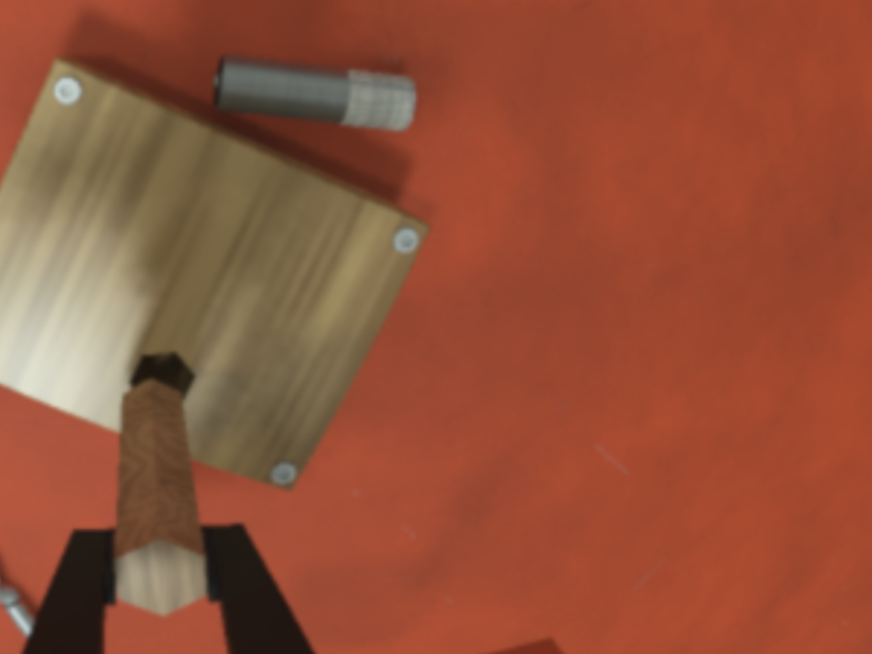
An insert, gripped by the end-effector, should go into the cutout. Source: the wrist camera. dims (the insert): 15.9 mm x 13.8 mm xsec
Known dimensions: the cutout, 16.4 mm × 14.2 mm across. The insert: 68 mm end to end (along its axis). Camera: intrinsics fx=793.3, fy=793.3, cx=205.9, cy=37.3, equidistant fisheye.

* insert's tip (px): (152, 409)
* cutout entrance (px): (162, 380)
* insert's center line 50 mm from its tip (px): (157, 520)
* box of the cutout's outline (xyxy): [129, 352, 194, 407]
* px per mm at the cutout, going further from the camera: 3.7
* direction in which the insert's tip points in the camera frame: [-0.08, 0.04, 1.00]
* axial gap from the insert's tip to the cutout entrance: 7 mm
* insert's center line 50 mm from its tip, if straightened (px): (159, 529)
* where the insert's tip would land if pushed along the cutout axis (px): (151, 397)

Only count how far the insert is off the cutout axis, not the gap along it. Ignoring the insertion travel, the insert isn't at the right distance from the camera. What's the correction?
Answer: Bring it closer to the camera.

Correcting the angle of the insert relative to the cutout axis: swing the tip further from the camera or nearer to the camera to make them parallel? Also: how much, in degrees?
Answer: nearer, 2°
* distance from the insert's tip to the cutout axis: 5 mm
